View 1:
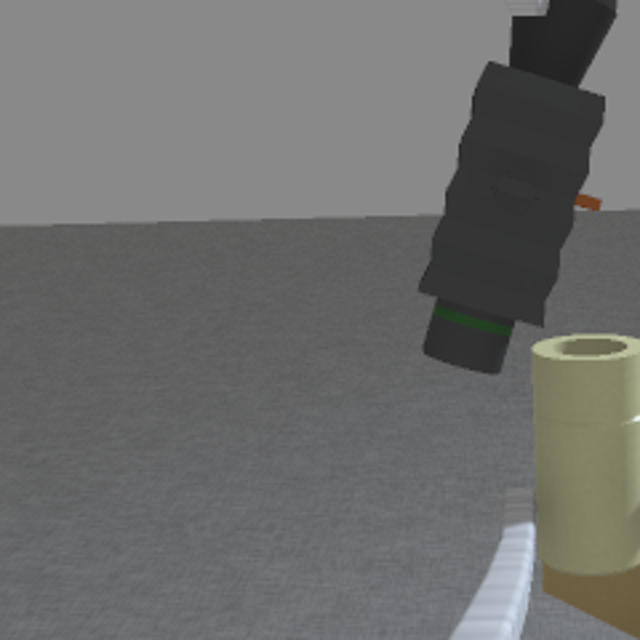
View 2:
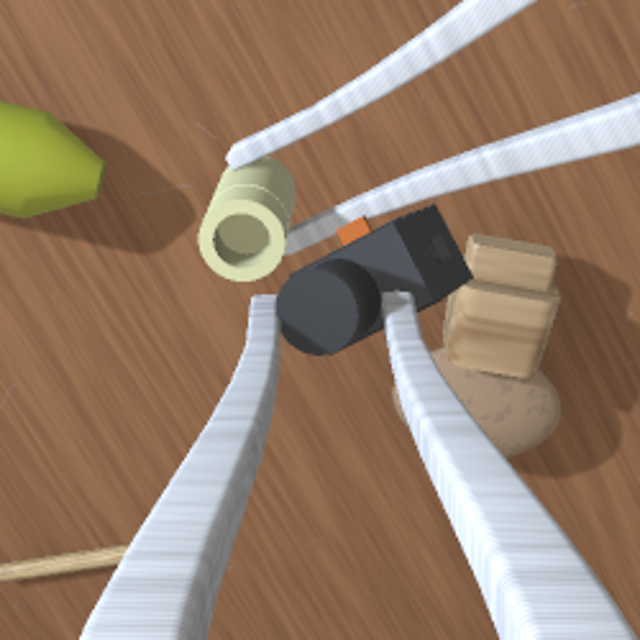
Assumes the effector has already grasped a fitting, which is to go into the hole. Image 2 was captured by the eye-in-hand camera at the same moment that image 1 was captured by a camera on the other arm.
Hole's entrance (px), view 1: (589, 346)
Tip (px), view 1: (460, 363)
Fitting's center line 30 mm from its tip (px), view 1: (538, 94)
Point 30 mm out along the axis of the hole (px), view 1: (583, 107)
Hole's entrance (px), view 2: (241, 240)
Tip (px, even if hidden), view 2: (412, 261)
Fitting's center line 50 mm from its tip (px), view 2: (318, 311)
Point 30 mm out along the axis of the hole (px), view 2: (219, 309)
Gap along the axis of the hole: 4 mm
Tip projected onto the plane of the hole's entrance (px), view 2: (411, 252)
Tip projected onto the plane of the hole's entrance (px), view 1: (462, 401)
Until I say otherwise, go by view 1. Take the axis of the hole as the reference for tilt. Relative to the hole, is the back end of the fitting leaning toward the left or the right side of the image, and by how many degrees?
Toward the right side, 18 degrees
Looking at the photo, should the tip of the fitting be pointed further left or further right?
It should be pointed further right.
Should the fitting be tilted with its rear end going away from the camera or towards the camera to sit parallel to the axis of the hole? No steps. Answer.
Towards
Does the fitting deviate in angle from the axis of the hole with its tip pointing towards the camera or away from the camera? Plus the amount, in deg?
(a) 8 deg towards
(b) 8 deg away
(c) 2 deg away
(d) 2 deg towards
a
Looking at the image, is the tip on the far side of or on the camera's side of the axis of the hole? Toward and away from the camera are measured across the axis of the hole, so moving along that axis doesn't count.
Camera's side
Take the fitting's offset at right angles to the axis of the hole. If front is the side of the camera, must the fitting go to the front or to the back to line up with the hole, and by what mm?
To the back, 24 mm.
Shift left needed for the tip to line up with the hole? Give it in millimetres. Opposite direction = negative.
-15
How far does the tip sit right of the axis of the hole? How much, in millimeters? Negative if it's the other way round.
-15
